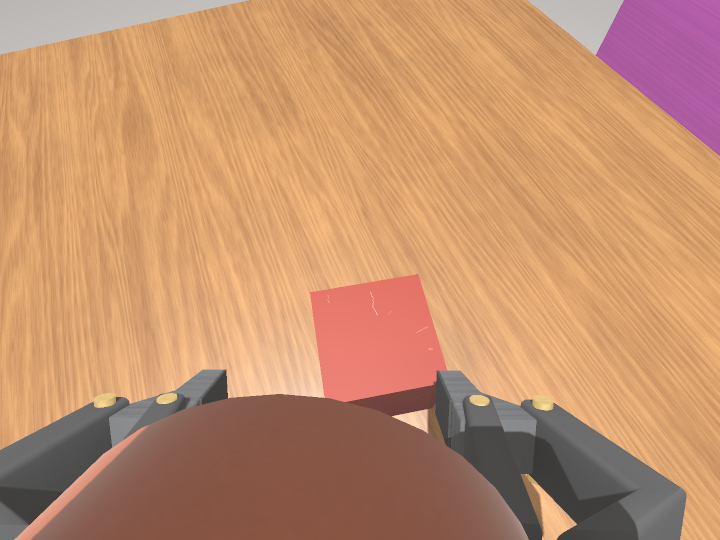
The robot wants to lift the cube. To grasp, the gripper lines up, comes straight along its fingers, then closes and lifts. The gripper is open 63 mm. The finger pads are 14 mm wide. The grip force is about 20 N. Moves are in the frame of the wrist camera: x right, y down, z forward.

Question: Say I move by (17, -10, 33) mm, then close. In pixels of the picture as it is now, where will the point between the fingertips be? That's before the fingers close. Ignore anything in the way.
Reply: (382, 340)

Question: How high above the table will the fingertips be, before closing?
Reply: 29 mm

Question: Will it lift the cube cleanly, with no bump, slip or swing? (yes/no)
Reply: yes
